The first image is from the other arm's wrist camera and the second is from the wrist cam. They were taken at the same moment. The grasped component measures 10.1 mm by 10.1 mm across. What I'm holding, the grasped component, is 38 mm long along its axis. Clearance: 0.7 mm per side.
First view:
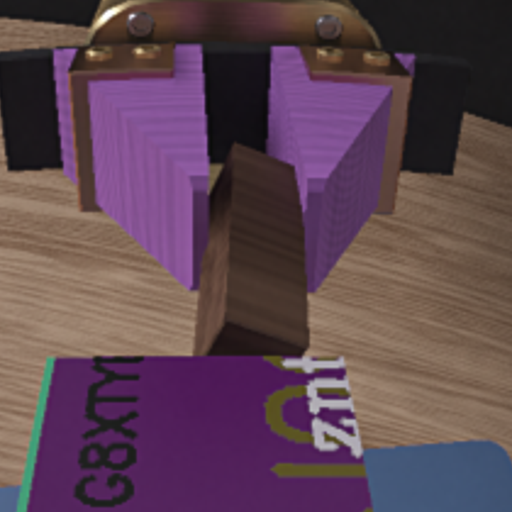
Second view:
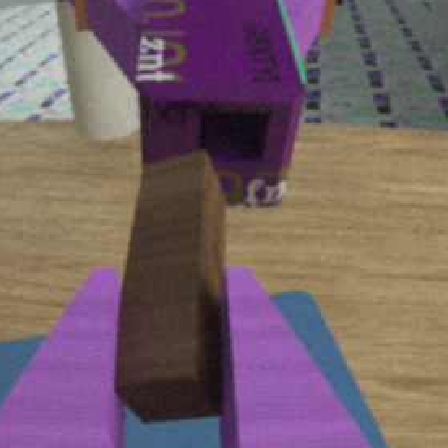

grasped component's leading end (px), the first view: [248, 363]
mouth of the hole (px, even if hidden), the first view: [173, 420]
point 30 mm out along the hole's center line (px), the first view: [178, 266]
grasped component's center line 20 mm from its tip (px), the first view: [251, 255]
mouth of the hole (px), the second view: [232, 137]
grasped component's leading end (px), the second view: [185, 180]
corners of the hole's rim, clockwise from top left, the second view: [200, 110], [270, 112], [262, 162], [197, 161]
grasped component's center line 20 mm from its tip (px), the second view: [176, 278]
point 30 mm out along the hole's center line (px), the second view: [246, 287]
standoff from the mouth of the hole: 9.9 mm
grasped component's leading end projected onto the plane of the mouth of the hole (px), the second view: [184, 138]
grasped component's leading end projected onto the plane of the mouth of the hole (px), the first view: [253, 422]

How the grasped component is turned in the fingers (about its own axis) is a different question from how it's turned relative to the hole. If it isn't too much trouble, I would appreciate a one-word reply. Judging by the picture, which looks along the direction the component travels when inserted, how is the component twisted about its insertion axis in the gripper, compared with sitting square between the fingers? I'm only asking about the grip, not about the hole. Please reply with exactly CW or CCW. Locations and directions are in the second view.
CCW

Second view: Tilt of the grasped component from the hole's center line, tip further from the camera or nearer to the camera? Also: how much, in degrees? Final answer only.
7 degrees further

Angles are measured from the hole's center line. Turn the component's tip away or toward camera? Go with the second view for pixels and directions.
toward

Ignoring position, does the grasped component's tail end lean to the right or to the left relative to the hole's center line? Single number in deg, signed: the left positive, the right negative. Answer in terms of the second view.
3

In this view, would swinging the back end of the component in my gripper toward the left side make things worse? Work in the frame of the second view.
Yes

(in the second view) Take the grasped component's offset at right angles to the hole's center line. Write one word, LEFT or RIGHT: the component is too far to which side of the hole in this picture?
LEFT

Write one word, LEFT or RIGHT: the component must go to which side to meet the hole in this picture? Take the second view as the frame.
RIGHT

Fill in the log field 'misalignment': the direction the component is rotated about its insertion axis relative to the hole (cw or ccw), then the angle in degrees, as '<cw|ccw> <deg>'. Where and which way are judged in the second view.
ccw 21

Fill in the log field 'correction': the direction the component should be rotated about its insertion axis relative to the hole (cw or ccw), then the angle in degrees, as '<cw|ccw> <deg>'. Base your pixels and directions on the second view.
cw 21
